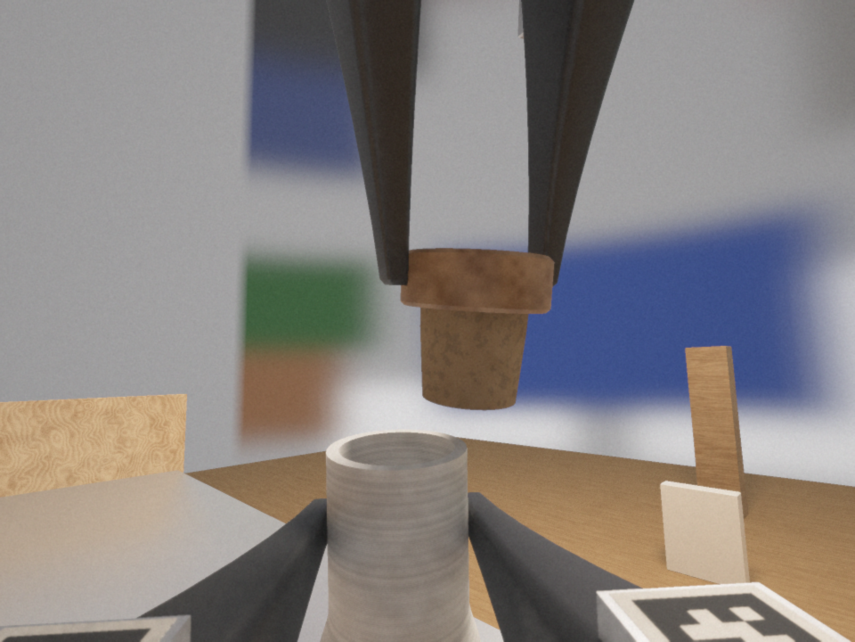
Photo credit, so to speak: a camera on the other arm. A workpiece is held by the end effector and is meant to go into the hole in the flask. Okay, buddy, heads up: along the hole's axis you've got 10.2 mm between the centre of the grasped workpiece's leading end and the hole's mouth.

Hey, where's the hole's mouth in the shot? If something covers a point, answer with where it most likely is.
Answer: x=397, y=446
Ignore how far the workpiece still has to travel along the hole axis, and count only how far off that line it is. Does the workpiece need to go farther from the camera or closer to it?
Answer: Closer to the camera, by 8.5 mm.
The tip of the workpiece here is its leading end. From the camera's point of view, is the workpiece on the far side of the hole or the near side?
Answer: The far side
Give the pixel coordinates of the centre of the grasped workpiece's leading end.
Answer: x=468, y=397
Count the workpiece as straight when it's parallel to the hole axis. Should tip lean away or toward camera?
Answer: toward
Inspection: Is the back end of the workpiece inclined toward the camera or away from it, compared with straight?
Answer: The back end is inclined 4° toward the camera.
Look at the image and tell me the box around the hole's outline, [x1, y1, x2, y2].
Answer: [338, 432, 454, 465]
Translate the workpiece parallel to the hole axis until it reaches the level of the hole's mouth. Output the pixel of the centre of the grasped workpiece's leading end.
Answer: x=469, y=436
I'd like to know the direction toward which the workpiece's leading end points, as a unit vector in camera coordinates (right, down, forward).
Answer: [-0.05, 1.00, 0.07]
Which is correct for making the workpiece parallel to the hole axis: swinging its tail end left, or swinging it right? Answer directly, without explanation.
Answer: Left
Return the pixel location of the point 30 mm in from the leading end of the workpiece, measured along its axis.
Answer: x=475, y=282
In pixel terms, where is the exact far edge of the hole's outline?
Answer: x=401, y=432
